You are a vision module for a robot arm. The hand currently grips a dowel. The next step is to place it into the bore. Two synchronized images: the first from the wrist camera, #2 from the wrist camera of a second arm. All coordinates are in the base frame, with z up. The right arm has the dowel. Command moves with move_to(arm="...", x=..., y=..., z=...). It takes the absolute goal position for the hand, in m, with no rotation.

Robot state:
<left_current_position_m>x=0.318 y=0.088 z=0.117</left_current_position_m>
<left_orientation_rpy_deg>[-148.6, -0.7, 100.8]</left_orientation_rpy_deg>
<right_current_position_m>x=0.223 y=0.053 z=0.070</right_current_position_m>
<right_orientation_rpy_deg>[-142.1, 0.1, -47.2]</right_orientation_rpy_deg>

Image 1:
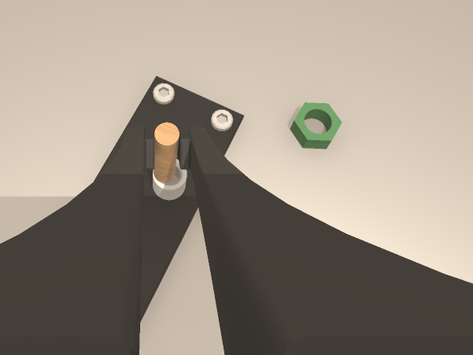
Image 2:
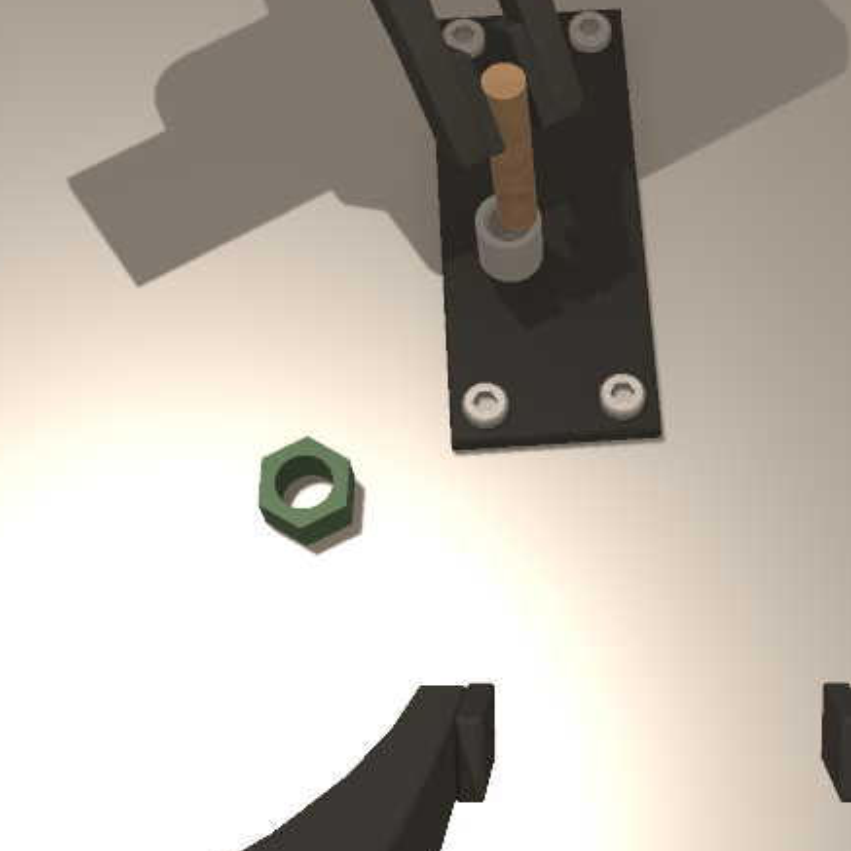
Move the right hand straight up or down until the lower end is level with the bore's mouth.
move_to(arm="right", x=0.223, y=0.053, z=0.070)
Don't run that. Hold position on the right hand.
move_to(arm="right", x=0.223, y=0.053, z=0.070)
